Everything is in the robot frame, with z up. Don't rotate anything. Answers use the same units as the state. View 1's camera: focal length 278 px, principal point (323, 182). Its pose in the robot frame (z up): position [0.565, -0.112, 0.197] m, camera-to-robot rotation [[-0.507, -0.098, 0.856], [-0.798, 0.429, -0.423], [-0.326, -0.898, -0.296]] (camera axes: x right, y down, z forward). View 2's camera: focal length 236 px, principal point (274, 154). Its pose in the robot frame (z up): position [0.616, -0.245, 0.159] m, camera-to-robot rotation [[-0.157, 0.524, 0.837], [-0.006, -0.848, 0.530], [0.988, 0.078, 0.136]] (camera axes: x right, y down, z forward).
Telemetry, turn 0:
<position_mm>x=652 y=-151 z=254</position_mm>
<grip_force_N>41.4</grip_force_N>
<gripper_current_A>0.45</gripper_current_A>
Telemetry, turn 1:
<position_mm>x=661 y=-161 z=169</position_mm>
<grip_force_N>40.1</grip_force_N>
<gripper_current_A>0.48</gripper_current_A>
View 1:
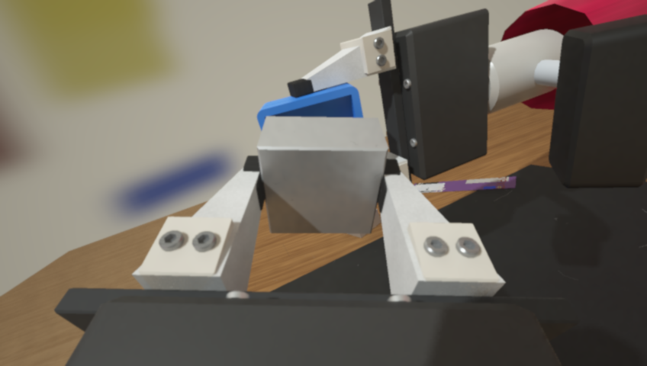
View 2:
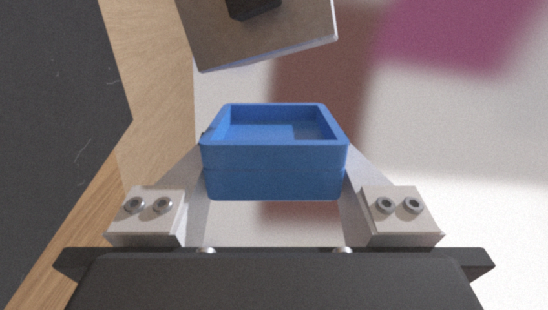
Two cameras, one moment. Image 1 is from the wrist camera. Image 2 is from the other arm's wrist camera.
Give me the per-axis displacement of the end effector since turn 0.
x=9 y=-10 z=-85
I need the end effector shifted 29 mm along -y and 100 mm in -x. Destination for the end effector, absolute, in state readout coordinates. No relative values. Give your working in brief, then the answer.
Now at x=661 y=-161 z=169
Move by x=-100 y=-29 z=0
x: 661 - 100 = 561
y: -161 - 29 = -190
z: 169 + 0 = 169
=> x=561 y=-190 z=169
